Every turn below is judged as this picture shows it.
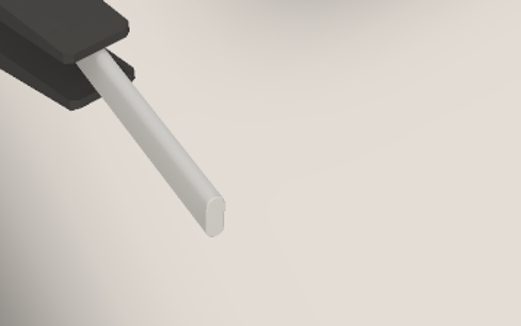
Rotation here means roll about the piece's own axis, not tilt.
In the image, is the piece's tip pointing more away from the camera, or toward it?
toward

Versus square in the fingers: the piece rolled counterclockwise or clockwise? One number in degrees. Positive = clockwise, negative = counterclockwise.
6
